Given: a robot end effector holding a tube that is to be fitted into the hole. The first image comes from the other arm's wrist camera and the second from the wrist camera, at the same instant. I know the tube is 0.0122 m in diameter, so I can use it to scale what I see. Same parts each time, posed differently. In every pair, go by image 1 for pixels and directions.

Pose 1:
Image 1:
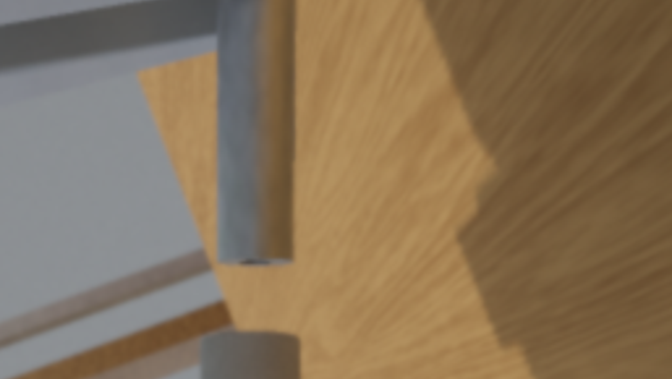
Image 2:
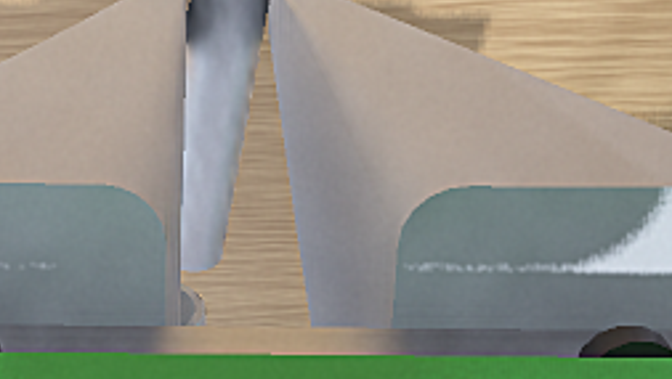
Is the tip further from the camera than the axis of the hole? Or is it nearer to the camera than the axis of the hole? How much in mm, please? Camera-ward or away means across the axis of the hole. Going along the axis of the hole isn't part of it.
nearer, 5 mm

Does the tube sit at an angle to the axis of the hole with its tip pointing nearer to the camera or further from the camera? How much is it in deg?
further, 9°

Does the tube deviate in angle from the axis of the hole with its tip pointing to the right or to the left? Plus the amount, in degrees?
0°

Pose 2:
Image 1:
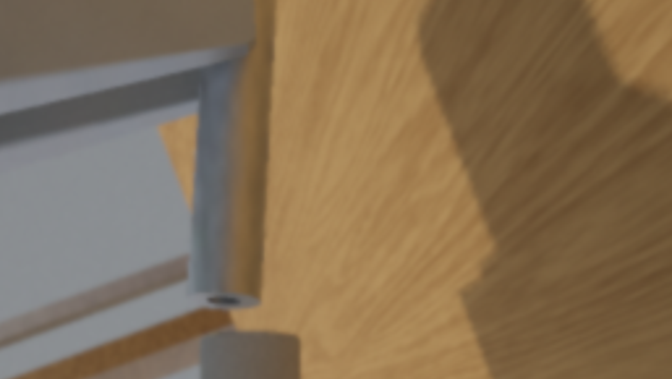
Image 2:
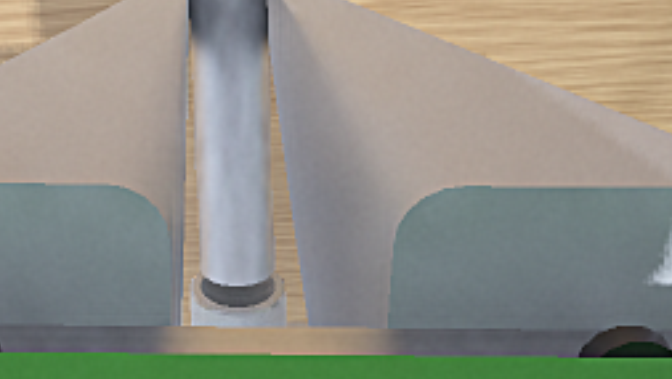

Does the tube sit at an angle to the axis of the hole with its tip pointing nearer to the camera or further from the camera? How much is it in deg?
nearer, 1°

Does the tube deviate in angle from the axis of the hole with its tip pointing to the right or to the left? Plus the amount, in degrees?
left, 3°

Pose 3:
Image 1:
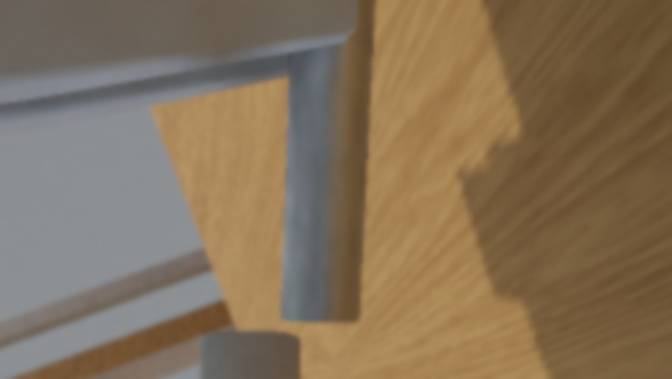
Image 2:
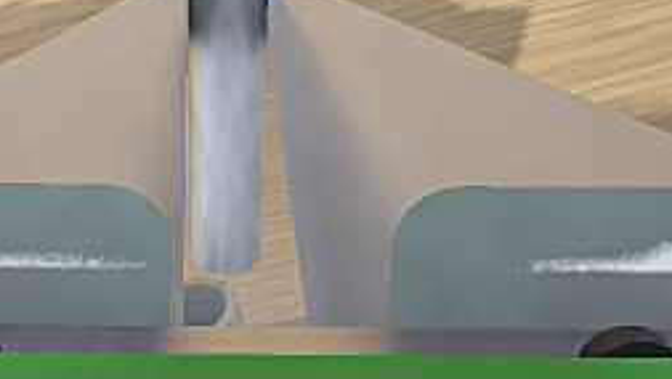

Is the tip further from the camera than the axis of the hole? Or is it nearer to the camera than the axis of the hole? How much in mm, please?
nearer, 6 mm

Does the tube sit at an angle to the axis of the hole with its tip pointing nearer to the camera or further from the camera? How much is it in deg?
further, 15°

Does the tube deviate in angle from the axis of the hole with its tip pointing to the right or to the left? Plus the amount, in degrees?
left, 2°

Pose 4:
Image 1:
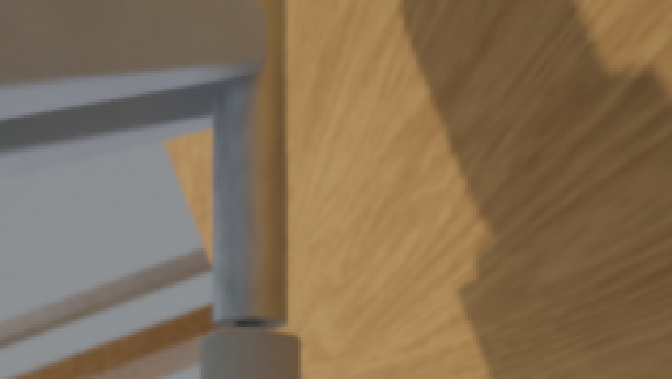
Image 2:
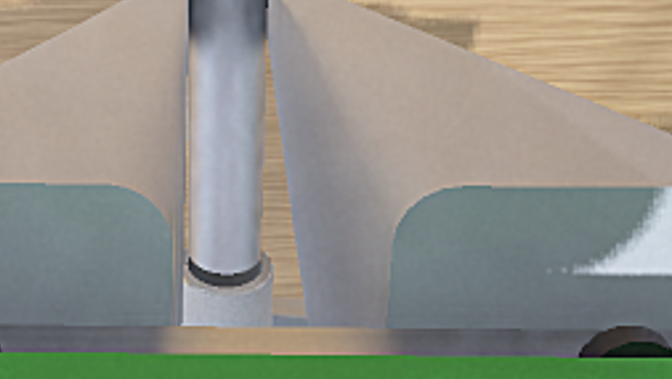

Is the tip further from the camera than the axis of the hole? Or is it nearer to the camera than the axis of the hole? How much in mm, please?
0 mm

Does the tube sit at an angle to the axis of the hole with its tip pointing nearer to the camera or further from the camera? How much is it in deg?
0°

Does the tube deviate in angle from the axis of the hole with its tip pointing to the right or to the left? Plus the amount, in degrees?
0°
